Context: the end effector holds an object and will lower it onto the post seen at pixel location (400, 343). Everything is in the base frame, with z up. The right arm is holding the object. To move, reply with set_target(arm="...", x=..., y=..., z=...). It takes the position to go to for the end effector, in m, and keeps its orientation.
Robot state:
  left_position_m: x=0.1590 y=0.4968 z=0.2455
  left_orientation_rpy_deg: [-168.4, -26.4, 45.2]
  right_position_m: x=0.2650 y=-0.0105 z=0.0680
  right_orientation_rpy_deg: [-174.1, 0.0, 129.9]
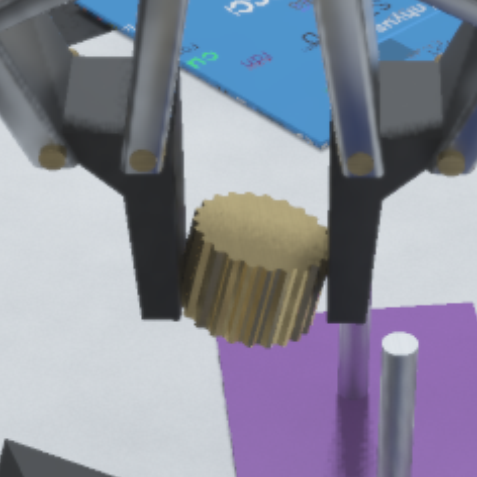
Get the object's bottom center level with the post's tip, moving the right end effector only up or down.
set_target(arm="right", x=0.2650, y=-0.0105, z=0.0628)

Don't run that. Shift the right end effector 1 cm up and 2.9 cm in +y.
set_target(arm="right", x=0.2650, y=0.0185, z=0.0780)
